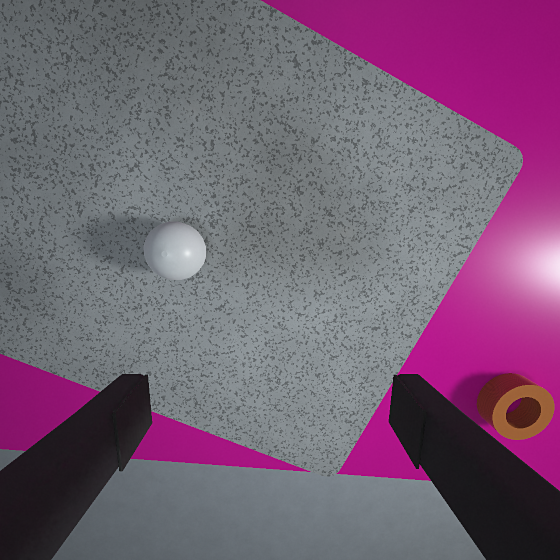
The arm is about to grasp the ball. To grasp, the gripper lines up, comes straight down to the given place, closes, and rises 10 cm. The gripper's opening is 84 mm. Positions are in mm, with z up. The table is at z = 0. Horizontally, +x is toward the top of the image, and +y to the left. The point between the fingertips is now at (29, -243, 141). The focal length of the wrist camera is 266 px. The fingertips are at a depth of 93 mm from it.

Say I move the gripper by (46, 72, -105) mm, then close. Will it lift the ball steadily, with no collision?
No.

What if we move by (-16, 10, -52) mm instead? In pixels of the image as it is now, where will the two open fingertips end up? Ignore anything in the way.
(178, 364) and (330, 365)

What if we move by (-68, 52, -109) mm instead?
(154, 389) and (260, 389)
